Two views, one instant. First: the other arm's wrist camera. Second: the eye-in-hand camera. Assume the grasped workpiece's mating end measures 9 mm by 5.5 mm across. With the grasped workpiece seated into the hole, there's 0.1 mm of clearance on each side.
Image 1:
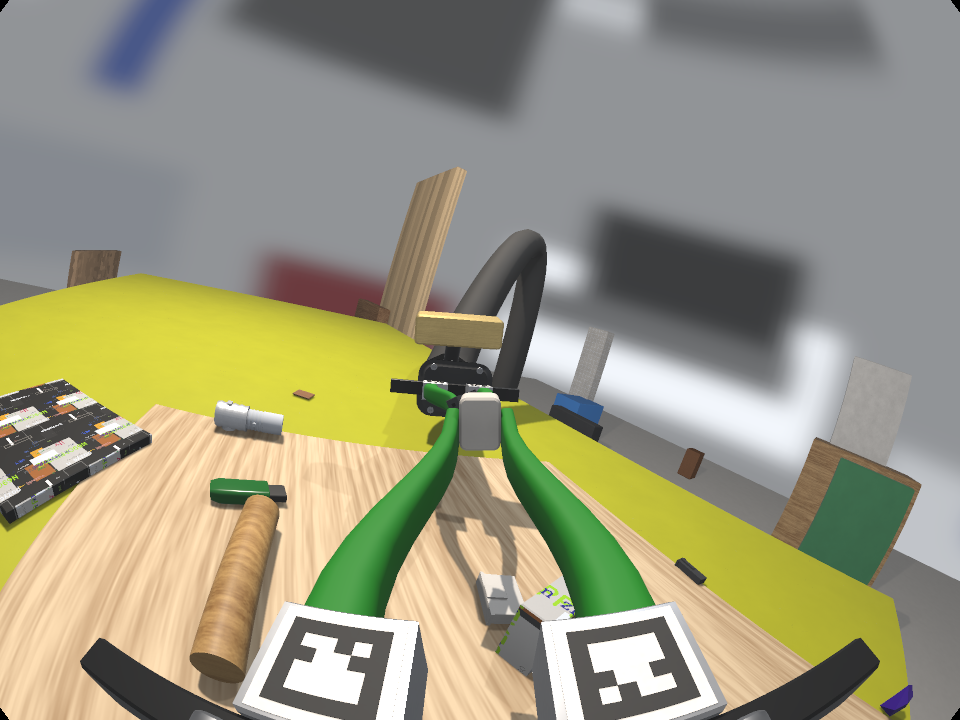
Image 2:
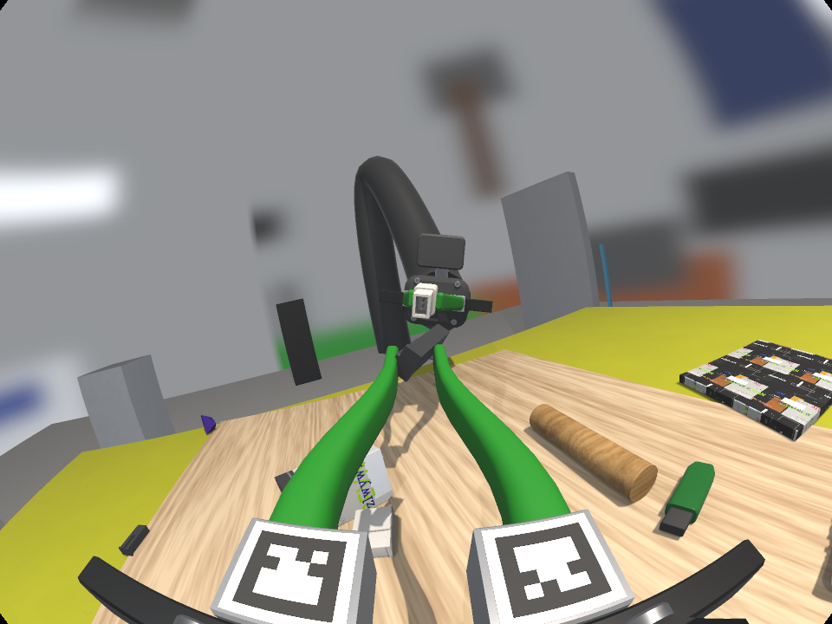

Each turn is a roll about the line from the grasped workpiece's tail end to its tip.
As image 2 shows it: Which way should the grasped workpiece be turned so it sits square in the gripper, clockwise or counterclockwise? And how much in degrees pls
counterclockwise, 30.3°
